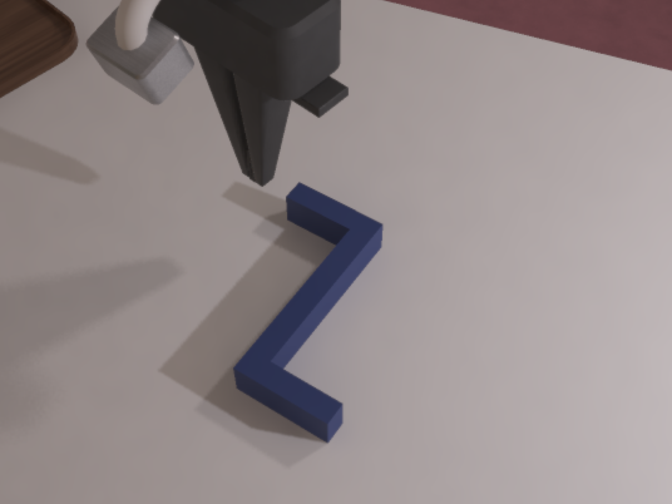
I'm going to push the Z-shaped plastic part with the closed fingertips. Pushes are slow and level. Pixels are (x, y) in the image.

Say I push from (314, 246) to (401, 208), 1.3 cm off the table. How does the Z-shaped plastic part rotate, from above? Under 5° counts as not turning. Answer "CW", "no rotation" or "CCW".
CW
